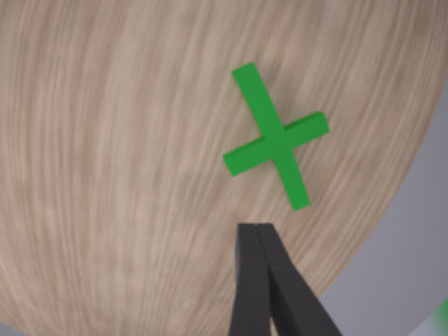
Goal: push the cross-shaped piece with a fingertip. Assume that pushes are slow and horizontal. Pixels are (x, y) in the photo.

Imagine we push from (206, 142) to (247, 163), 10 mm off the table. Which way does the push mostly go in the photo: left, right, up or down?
right

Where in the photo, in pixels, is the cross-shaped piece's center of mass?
(277, 142)

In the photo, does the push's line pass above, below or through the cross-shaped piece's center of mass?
Below it

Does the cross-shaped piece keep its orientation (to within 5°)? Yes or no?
No
